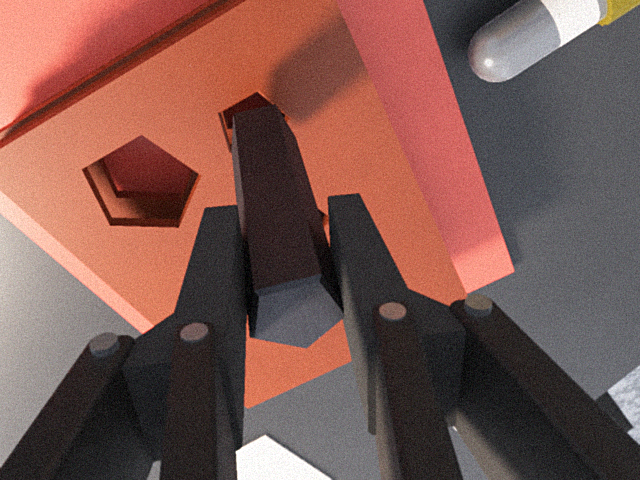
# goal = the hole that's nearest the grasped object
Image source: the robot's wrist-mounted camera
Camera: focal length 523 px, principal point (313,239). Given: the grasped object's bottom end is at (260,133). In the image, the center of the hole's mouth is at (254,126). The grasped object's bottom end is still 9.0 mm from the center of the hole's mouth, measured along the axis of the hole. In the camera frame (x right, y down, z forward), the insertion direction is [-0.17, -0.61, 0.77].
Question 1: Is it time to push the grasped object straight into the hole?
Not yet. Roll the grasped object 17° counterclockwise, as seen from its tail end. Shift the grasped object 2.0 mm left and 1.2 mm to the far side. Then push it straight in.
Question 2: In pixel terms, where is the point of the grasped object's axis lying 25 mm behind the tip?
(267,167)
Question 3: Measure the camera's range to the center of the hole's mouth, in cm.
20.8 cm
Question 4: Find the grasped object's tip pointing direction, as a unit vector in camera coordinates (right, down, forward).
[-0.17, -0.61, 0.77]
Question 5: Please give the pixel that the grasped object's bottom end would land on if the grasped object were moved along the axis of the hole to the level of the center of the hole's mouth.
(258,122)
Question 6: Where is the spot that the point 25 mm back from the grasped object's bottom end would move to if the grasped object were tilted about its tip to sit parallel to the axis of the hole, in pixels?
(267,167)
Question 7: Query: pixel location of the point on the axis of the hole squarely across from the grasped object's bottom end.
(256,137)
